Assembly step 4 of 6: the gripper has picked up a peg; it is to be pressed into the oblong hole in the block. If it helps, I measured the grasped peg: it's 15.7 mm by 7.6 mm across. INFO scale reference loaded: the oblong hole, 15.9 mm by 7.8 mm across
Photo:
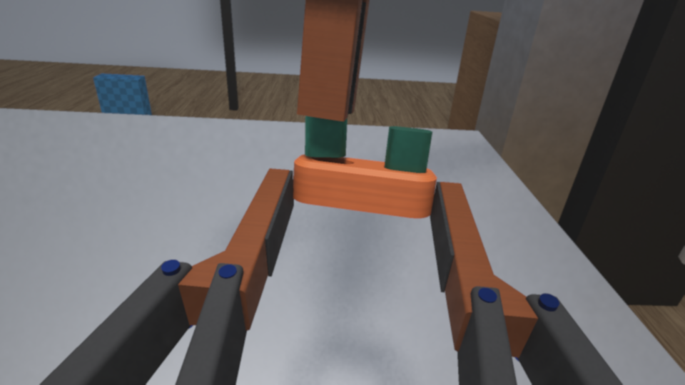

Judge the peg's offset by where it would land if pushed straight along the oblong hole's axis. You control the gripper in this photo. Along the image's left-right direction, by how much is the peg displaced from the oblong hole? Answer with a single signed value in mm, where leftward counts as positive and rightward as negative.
+3.1 mm
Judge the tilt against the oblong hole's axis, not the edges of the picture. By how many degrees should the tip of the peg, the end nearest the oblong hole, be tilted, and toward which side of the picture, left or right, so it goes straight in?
2.4° to the left
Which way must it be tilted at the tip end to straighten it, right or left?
left
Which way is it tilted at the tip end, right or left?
right
